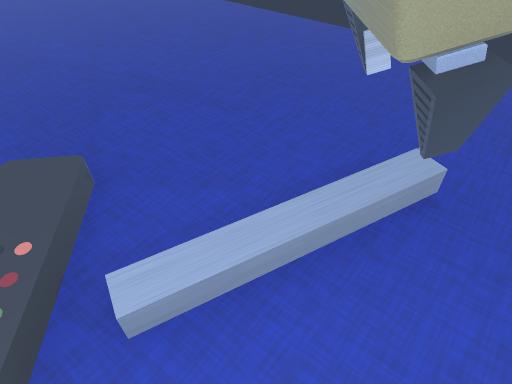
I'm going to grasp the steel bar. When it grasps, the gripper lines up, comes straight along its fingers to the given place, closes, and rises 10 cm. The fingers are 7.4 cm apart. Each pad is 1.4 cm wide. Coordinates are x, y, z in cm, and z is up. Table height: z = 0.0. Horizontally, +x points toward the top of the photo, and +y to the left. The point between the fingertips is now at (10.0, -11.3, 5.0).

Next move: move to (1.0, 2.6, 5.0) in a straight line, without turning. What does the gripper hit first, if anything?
Nothing
